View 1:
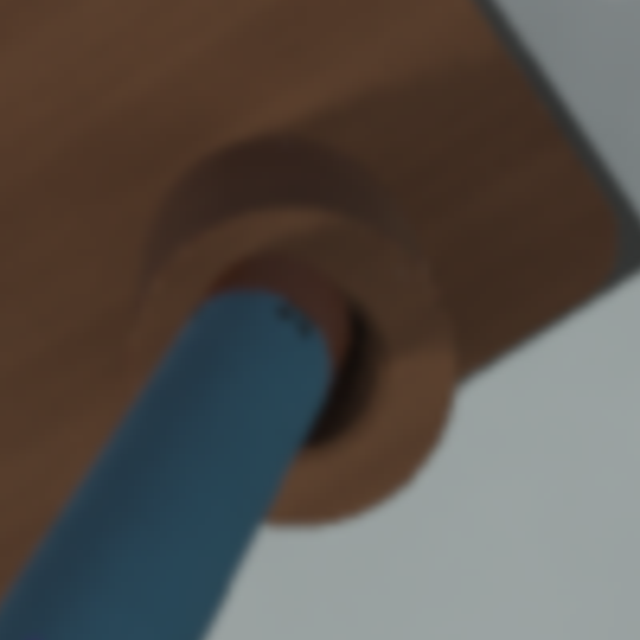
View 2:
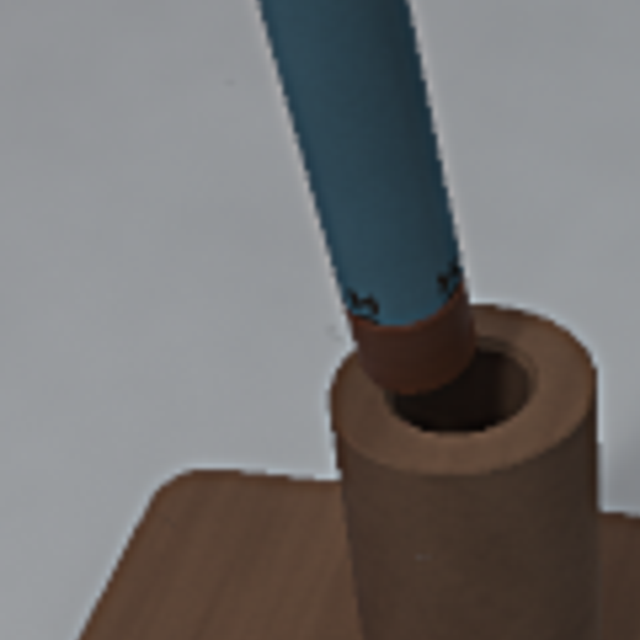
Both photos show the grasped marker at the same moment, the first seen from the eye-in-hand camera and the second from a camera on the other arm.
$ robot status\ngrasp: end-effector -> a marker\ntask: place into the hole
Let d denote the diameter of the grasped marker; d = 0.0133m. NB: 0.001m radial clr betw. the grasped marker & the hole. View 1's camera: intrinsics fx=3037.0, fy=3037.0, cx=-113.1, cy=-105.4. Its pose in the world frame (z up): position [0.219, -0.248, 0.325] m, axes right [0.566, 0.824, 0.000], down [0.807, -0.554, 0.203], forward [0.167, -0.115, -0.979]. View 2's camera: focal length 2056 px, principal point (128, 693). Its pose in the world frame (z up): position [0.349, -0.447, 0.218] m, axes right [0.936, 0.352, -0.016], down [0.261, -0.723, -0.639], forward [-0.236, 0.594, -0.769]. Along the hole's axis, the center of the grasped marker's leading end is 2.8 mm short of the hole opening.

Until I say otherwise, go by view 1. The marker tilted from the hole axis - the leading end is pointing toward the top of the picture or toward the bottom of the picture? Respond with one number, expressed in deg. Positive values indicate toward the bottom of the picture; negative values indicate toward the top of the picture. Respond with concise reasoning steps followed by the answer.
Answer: Leading end at (277, 320)
50 mm back along its center line: (162, 521)
If it were straight, that would be at (295, 454)
The difference has a component of 75.2 px toward the bottom of the picture
At about 13.38 px/mm, that's 75.2 / 13.38 = 5.6 mm
Its rear end leans asin(5.6 / 50) = 6° that way, so its leading end points toward the top of the picture
Answer: -6

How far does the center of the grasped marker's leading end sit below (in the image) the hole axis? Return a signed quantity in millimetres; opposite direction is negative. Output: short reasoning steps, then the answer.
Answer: Leading end at (277, 320), hole at (293, 369)
Gap along the axis ≈ 2.8 mm
Pushed straight in, it lands at (276, 314)
Its miss has a component of 54.5 px toward the top of the picture
Scale that way ≈ 10.92 px/mm
Offset = 54.5 / 10.92 = 5.0 mm
Answer: -5.0

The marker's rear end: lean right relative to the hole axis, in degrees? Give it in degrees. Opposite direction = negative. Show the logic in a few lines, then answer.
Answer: Leading end at (277, 320)
50 mm back along its center line: (162, 521)
If it were straight, that would be at (295, 454)
The difference has a component of 132.8 px left
At about 13.64 px/mm, that's 132.8 / 13.64 = 9.7 mm
Its rear end leans asin(9.7 / 50) = 11° that way, so its leading end points right
Answer: -11
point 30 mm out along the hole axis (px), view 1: (305, 447)
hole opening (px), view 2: (460, 383)
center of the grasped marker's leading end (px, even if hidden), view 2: (418, 351)
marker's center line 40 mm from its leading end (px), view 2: (353, 85)
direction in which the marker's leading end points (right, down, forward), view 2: [0.27, 0.50, 0.82]
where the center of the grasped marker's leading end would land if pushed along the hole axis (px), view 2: (420, 371)

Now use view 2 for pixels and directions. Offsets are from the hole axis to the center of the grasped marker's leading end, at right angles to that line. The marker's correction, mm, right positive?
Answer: 4.3 mm

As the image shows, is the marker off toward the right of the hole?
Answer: No
